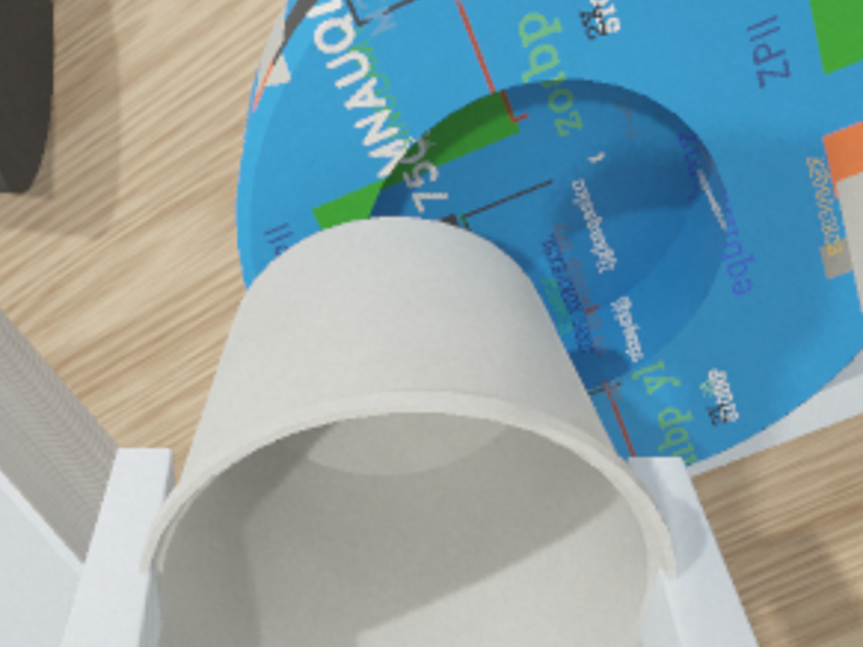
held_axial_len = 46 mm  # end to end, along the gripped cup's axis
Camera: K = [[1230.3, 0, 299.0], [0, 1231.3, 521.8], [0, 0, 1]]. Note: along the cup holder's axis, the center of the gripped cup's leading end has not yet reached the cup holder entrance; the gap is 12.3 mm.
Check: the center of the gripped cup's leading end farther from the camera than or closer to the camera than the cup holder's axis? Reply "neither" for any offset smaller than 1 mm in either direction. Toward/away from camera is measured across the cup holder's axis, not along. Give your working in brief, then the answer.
Leading end at (388, 358), cup holder at (542, 254)
Gap along the axis ≈ 12.3 mm
Pushed straight in, it lands at (385, 308)
Its miss has a component of 27.6 px farther from the camera
Scale that way ≈ 6.05 px/mm
Offset = 27.6 / 6.05 = 4.6 mm
So: farther

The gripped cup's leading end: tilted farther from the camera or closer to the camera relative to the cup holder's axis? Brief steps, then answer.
If it were straight, the gripped cup would be seen about 35° from end-on
It's seen about 37° from end-on
Its back end leans 37 - 35 = 2° farther from the camera, so its leading end points closer to the camera
So: closer

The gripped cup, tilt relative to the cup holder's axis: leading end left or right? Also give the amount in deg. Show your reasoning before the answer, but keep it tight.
Leading end at (388, 358)
30 mm back along its center line: (397, 509)
If it were straight, that would be at (395, 503)
The difference has a component of 0.4 px right
At about 8.34 px/mm, that's 0.4 / 8.34 = 0.0 mm
Its back end leans asin(0.0 / 30) = 0° that way
So: 0 degrees

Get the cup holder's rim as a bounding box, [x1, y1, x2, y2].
[363, 79, 727, 398]

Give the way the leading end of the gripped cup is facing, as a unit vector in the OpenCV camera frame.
[0.01, -0.70, 0.71]

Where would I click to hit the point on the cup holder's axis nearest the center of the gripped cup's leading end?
(553, 303)
